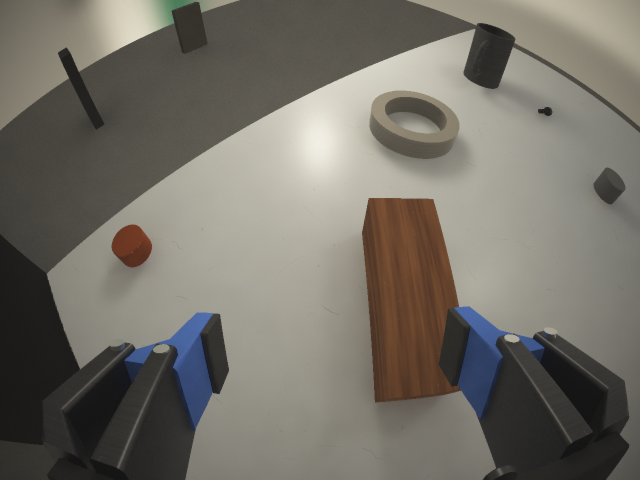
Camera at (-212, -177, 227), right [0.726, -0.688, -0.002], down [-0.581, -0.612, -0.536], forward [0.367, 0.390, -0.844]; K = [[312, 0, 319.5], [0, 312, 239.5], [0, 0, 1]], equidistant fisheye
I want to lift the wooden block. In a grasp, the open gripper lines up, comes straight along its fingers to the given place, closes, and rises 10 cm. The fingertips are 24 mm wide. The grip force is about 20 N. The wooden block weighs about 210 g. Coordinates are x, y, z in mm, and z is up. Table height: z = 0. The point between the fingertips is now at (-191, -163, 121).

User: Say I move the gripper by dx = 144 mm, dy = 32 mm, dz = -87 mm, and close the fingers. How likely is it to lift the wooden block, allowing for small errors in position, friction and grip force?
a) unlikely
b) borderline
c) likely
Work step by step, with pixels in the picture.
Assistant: Open fingertips: (381, 214) and (470, 214)
Their height above the table: 34 mm
Way in: a finger hits the wooden block at (378, 236).
Answer: a
